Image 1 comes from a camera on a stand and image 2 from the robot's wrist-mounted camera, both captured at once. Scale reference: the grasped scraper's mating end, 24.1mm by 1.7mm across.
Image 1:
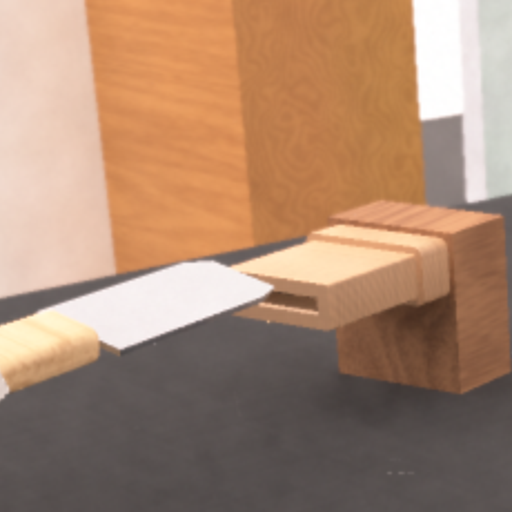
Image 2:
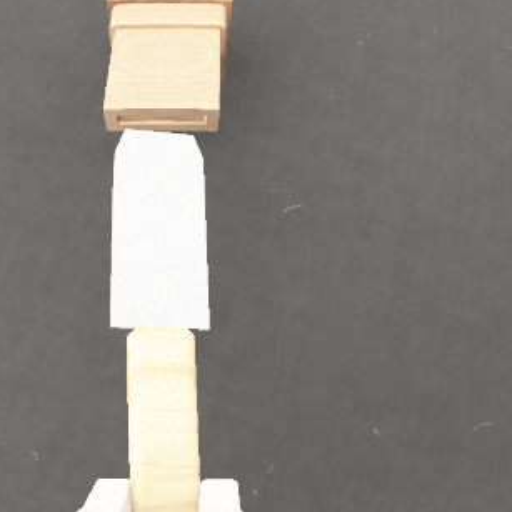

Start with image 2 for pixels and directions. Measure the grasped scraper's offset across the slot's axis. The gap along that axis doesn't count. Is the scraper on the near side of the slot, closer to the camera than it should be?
Yes
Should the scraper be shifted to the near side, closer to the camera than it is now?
No
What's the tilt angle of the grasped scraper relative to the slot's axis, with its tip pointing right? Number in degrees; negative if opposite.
-3
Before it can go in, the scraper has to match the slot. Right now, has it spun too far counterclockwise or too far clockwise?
clockwise
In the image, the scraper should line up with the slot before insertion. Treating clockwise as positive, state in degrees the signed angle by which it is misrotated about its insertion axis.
+13°
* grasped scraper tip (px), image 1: (243, 275)
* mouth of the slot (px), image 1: (275, 299)
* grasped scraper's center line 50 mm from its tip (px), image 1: (98, 326)
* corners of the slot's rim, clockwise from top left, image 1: (235, 287), (315, 299), (316, 312), (236, 299)
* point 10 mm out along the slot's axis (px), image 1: (248, 309)
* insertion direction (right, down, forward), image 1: [0.50, -0.32, 0.80]
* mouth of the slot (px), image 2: (161, 119)
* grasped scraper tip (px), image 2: (159, 132)
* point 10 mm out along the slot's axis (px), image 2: (159, 146)
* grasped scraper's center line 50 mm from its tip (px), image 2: (160, 303)
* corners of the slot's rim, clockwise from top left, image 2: (118, 117), (204, 117), (204, 123), (119, 123)
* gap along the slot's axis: 11.1 mm
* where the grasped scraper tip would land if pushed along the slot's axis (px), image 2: (161, 102)
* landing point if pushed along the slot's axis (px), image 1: (273, 265)
